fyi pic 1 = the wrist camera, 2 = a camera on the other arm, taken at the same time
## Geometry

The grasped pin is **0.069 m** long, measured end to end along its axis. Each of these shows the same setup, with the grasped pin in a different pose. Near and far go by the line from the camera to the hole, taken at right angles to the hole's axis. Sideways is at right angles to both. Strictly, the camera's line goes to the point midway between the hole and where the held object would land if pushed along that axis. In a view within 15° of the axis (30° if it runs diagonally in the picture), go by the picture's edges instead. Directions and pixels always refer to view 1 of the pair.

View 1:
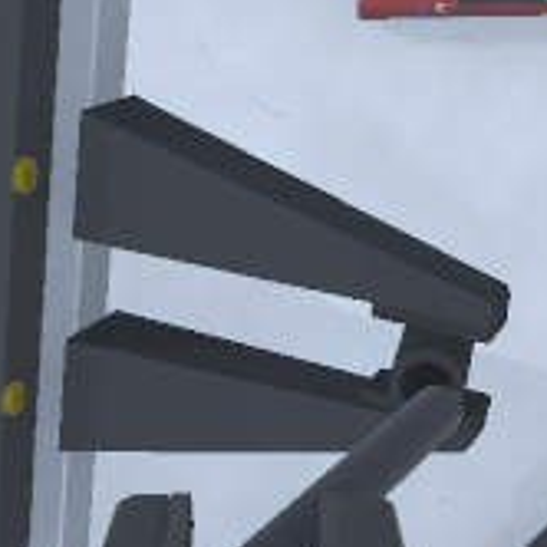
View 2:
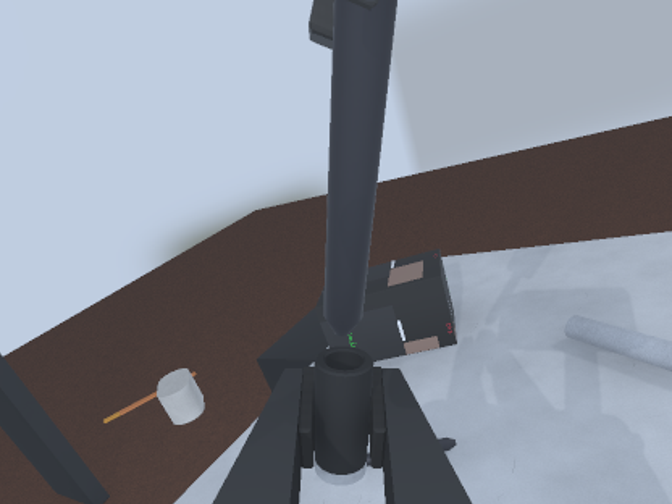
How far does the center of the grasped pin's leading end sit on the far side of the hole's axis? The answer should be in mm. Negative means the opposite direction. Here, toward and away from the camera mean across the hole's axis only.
-1
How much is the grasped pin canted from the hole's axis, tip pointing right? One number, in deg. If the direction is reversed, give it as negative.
16.5
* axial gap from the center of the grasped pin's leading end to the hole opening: 4 mm

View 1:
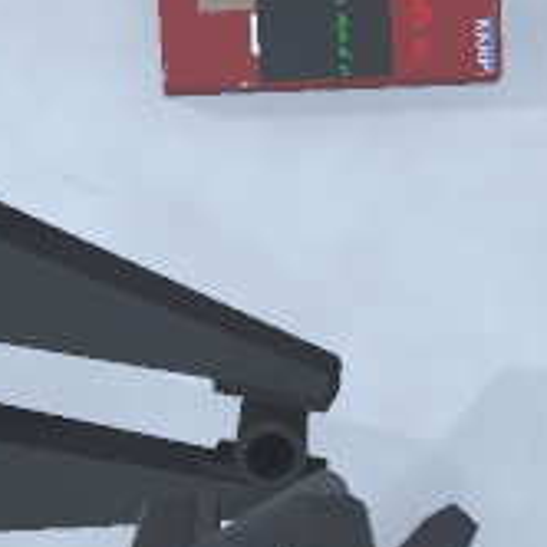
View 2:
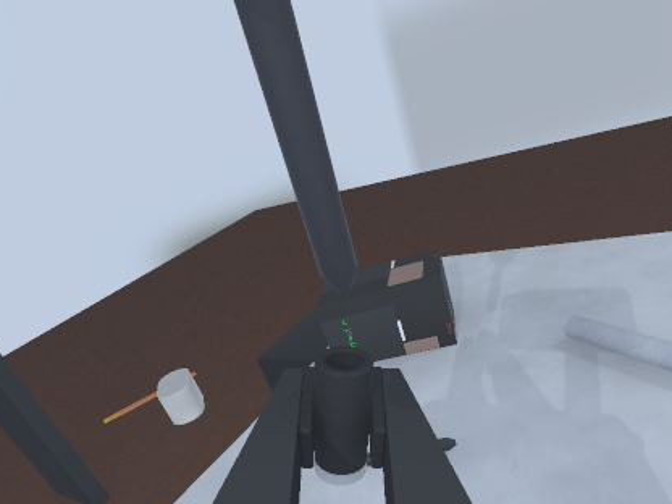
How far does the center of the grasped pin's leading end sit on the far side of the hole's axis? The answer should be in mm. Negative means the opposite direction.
1
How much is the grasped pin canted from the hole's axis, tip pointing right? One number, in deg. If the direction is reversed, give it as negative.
9.7
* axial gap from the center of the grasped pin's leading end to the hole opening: 10 mm

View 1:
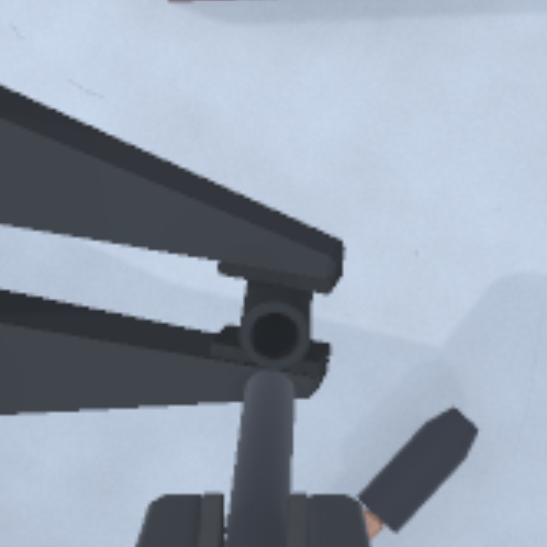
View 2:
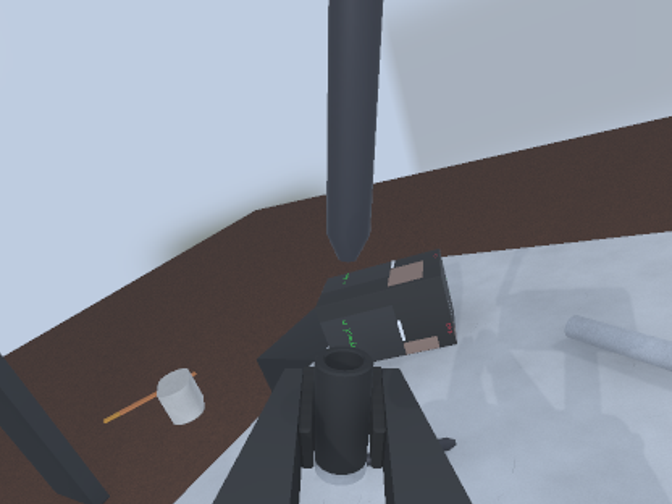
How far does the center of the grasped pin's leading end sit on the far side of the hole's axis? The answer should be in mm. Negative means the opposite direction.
0
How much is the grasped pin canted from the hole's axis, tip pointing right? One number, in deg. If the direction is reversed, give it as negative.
0.0
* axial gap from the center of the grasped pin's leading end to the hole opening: 19 mm

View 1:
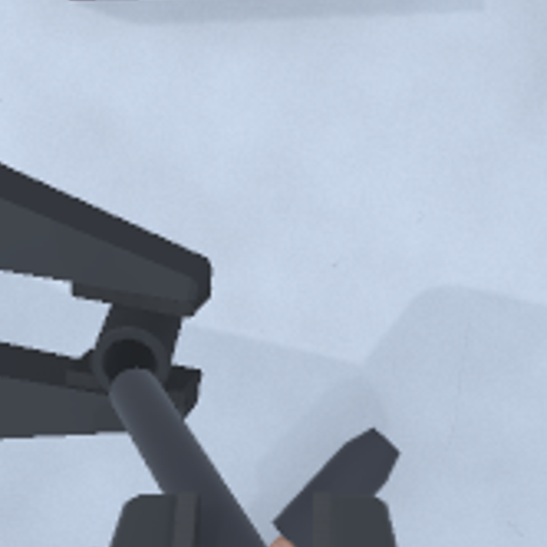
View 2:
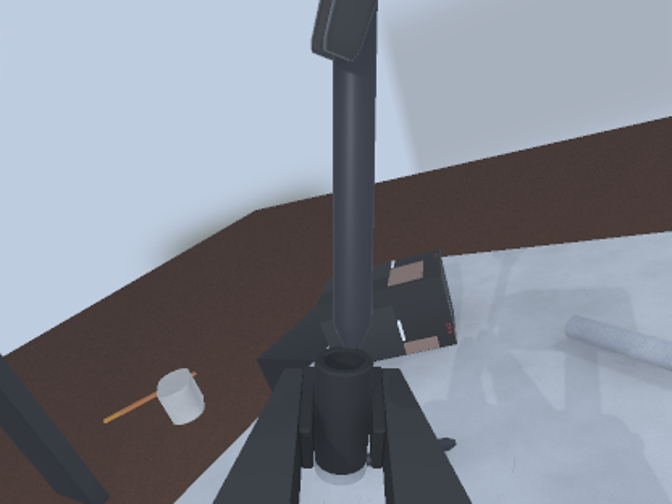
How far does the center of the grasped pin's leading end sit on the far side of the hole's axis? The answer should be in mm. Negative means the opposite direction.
1
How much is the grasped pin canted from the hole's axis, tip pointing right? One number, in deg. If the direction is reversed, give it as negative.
-18.9
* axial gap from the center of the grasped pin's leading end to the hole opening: 2 mm

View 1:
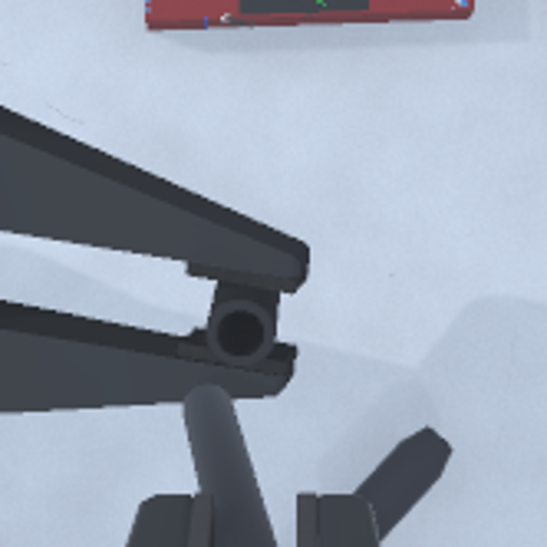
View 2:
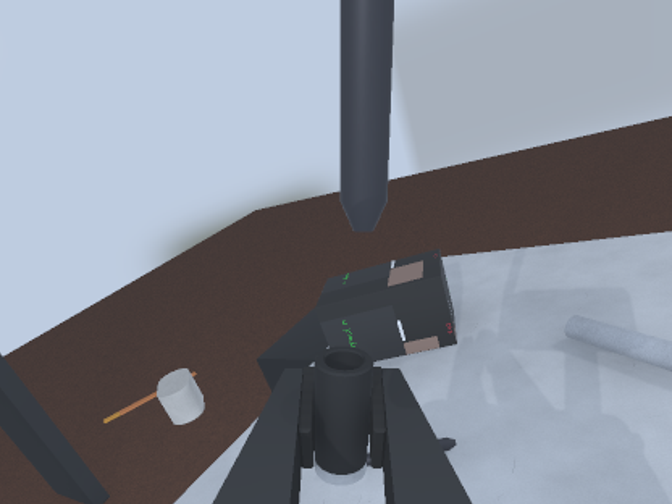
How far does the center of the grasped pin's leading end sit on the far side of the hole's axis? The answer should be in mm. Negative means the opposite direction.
2
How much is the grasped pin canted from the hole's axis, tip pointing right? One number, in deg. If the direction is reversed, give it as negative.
-8.9
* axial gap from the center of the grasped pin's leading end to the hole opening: 24 mm

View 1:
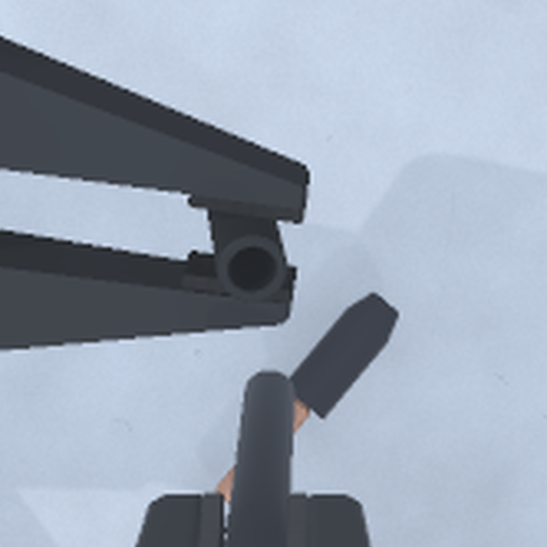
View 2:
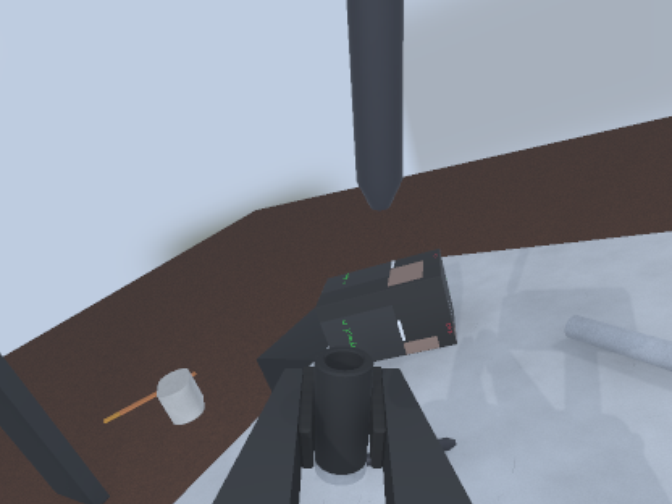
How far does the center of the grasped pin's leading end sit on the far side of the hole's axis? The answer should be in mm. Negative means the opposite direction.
5
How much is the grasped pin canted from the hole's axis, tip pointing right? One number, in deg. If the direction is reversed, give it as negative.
6.0
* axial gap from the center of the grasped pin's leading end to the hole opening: 27 mm
